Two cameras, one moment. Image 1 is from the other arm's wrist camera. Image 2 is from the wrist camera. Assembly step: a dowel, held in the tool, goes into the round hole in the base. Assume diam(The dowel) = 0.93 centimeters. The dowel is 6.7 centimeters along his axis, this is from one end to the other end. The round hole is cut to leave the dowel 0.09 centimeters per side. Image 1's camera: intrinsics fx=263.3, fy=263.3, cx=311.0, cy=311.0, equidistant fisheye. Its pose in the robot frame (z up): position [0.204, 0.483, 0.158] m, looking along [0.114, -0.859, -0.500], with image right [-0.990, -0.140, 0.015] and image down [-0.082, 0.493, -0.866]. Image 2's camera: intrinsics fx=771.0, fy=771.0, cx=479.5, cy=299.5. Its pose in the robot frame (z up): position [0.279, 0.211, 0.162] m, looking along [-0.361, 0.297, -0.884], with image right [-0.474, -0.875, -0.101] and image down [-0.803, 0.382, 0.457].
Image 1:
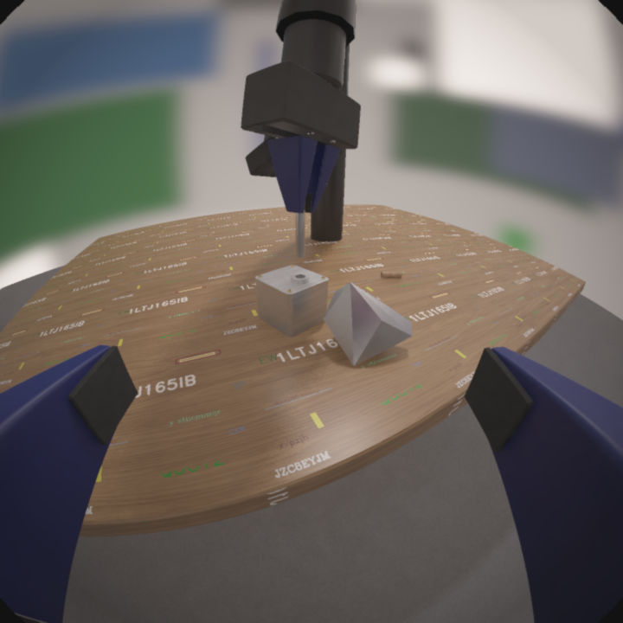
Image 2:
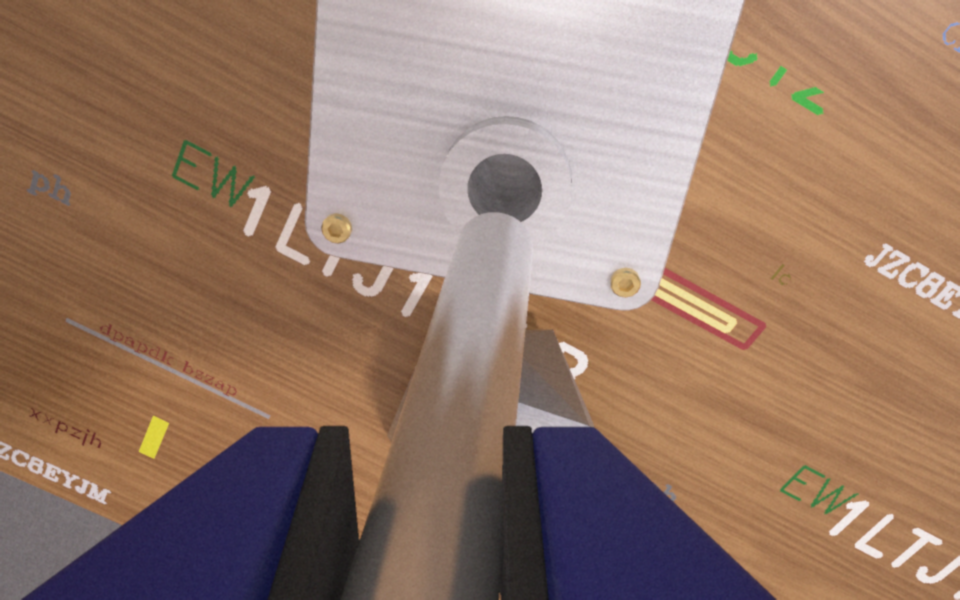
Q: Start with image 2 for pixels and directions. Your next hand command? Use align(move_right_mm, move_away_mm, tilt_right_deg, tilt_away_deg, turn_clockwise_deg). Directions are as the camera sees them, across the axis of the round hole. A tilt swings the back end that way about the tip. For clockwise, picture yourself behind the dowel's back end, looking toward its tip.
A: align(-0.3, 0.4, 0, 0, 0)
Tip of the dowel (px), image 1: (300, 255)
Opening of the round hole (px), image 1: (300, 276)
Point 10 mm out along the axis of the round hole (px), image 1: (300, 267)
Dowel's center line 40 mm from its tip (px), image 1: (300, 216)
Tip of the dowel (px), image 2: (494, 248)
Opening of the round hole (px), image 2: (504, 190)
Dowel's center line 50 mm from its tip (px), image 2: (429, 559)
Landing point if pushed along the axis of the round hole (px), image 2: (507, 188)
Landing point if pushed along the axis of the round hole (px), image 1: (300, 276)
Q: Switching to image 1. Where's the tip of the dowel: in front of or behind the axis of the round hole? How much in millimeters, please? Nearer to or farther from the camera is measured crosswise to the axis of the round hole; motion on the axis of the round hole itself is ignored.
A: Behind, 0.5 mm
